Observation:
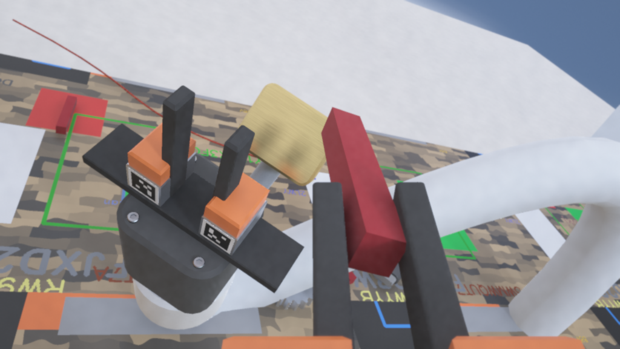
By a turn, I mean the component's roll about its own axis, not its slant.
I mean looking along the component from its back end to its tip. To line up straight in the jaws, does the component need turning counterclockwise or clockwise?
counterclockwise
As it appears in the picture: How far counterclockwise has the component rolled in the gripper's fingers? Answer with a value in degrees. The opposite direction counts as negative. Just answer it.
-21
